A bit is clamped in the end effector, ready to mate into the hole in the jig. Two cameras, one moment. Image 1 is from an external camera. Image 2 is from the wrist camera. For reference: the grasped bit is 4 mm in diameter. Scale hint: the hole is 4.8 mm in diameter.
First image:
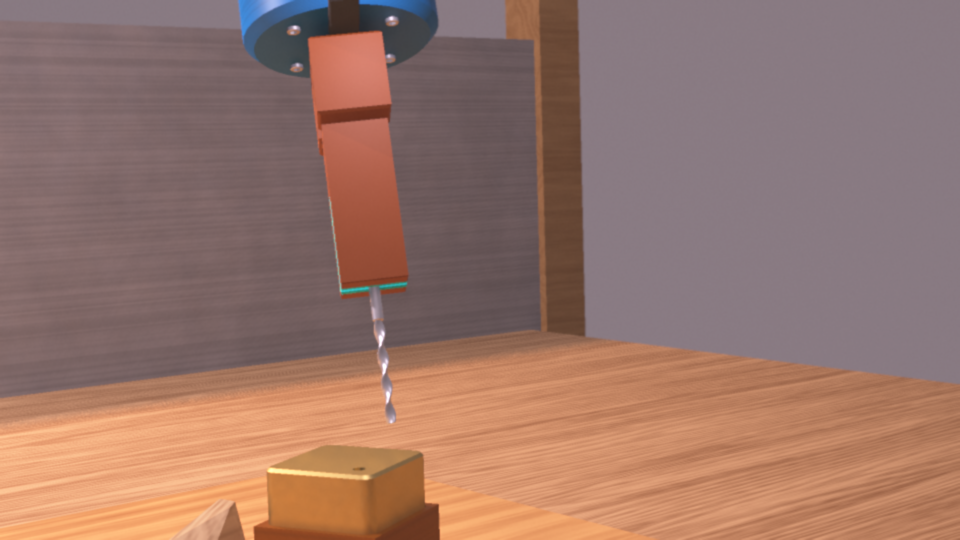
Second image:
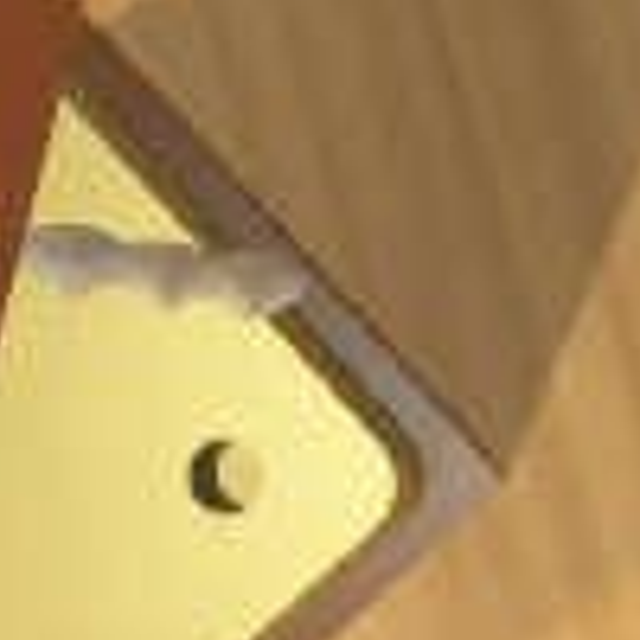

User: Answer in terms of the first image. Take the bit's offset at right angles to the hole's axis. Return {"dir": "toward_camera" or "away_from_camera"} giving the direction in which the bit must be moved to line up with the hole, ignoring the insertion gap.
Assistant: {"dir": "away_from_camera"}
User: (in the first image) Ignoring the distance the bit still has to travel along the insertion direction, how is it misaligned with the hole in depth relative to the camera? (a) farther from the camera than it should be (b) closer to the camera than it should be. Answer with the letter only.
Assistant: b
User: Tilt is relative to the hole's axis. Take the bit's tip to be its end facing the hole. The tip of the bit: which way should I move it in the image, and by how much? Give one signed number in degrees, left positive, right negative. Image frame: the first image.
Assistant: 5°
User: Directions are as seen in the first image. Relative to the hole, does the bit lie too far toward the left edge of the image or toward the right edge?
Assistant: It lies too far toward the right edge.
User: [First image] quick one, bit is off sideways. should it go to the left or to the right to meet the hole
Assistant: to the left
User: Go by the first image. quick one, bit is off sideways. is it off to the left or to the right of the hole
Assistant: to the right
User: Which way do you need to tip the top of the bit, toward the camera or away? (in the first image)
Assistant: toward
